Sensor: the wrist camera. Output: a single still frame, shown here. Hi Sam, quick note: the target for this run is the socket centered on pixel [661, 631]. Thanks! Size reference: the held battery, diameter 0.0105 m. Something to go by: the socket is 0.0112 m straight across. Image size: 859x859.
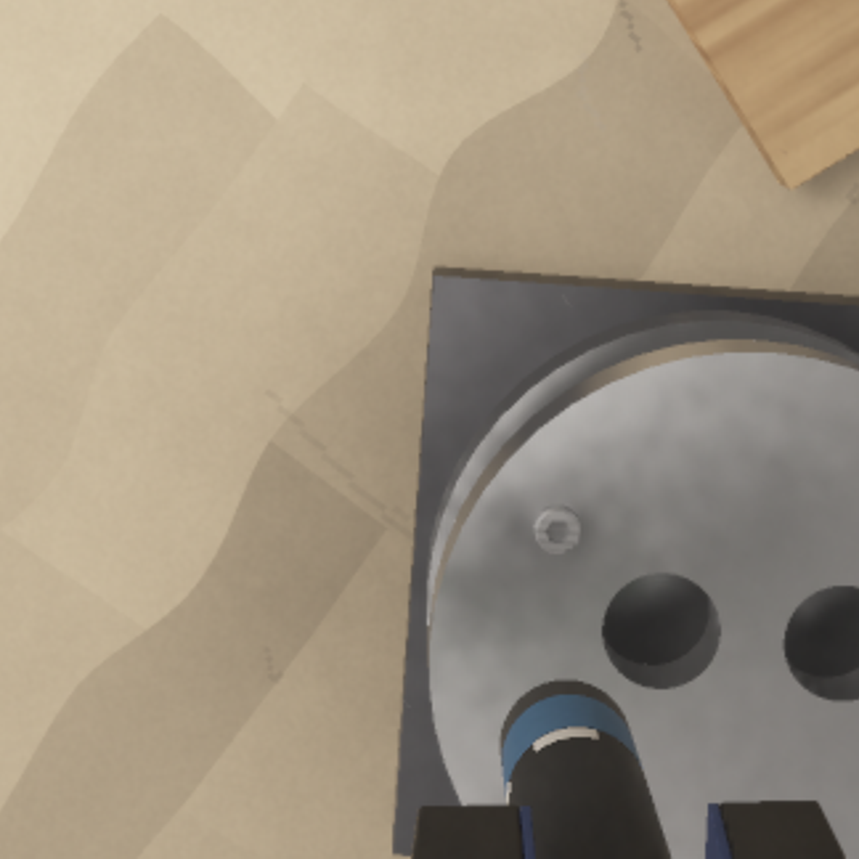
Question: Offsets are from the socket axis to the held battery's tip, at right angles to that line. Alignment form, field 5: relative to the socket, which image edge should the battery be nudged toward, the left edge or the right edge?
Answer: Right edge
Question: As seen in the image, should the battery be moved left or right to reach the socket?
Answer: Right
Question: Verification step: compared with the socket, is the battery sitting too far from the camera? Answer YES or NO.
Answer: NO
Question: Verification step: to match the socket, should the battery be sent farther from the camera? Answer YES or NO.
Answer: YES
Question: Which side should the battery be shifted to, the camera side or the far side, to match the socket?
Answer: The far side, 4.0 mm.
